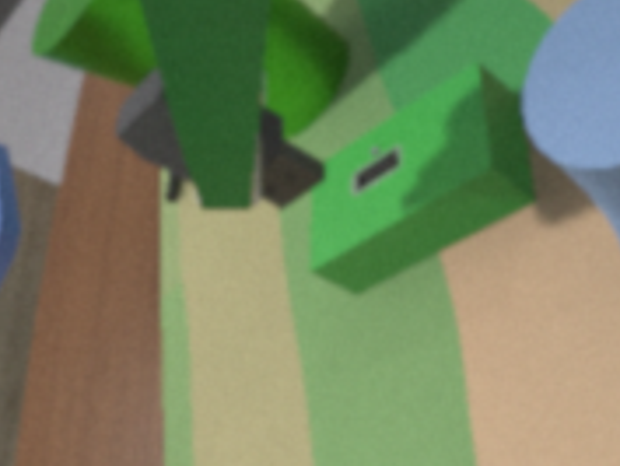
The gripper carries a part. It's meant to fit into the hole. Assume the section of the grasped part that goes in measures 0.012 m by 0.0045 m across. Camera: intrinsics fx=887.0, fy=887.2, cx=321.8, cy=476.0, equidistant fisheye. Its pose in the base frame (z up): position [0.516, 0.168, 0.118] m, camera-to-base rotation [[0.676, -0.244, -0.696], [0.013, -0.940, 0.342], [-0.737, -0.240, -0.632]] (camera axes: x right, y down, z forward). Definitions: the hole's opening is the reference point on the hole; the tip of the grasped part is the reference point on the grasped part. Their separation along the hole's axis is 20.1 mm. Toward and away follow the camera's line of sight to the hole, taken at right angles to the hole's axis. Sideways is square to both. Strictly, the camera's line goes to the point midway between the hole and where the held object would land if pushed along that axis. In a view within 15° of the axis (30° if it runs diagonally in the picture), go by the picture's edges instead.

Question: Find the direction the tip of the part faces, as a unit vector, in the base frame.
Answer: [0.00, 0.00, -1.00]
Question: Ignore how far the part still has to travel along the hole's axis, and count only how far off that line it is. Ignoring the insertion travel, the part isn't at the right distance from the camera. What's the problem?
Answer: It's too close to the camera.
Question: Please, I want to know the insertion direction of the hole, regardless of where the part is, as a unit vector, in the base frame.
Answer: [0.00, 0.00, -1.00]
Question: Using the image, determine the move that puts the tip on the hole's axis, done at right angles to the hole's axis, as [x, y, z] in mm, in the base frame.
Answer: [-0.8, 16.1, 0.0]
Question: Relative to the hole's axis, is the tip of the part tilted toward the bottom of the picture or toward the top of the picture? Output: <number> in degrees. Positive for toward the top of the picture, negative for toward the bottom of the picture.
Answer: 0
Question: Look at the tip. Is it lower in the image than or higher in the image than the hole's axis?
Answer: Lower
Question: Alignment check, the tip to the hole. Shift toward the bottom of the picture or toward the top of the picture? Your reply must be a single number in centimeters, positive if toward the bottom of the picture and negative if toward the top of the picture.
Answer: -1.01
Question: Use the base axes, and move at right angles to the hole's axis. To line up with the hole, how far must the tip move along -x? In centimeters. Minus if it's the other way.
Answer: 0.08
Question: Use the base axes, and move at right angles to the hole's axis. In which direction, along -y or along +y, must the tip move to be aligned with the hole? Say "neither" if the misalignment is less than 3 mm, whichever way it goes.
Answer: +y
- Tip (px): (304, 187)
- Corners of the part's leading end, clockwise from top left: (283, 192), (326, 162), (326, 181), (282, 211)
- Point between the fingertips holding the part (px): (231, 154)
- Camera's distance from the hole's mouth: 18.7 cm
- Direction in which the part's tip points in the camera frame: [0.74, 0.24, 0.63]
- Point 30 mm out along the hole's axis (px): (264, 102)
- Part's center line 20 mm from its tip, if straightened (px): (217, 139)
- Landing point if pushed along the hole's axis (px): (380, 230)
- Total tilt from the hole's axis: 0°
